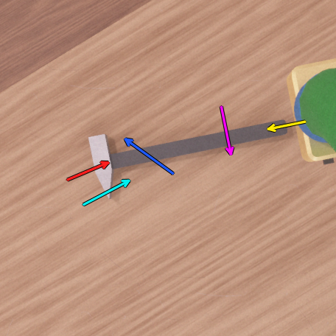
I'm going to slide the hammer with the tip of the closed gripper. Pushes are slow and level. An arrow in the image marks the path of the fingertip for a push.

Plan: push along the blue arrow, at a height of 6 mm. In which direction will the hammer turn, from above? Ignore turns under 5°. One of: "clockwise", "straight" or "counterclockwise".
counterclockwise
